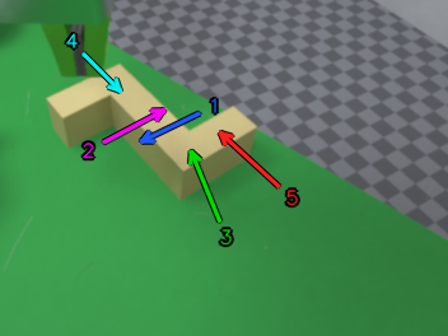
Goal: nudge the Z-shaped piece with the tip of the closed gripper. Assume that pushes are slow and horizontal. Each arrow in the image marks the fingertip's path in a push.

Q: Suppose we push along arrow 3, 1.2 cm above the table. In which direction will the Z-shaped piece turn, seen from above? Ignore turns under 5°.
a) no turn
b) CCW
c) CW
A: b
